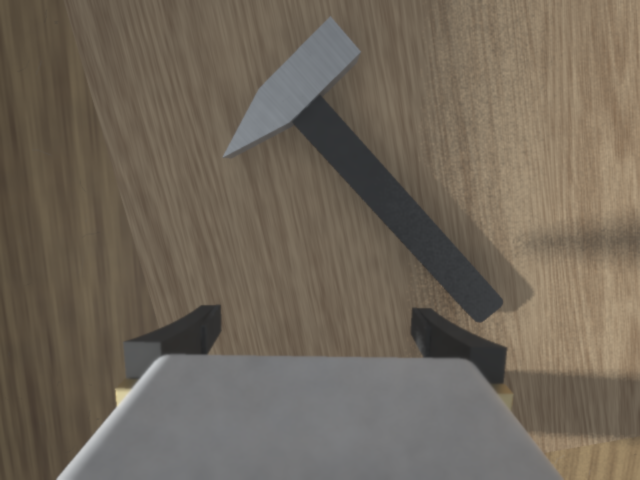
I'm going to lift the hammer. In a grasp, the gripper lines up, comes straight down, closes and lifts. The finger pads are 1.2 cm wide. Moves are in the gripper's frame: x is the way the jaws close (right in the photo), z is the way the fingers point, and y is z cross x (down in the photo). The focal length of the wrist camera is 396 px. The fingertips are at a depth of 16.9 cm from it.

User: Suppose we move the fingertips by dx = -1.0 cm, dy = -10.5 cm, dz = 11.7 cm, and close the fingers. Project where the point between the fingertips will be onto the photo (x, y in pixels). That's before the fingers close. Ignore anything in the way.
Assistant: (304, 103)

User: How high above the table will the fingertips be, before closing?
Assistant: 0.8 cm

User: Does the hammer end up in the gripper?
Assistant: Yes

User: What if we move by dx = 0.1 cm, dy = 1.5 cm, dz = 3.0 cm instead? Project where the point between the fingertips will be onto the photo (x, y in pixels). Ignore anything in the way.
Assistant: (317, 324)

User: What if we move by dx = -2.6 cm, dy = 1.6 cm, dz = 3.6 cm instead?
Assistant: (267, 320)

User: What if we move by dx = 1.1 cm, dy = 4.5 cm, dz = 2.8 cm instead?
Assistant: (337, 380)

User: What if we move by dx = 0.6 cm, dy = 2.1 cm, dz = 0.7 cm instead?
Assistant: (329, 357)
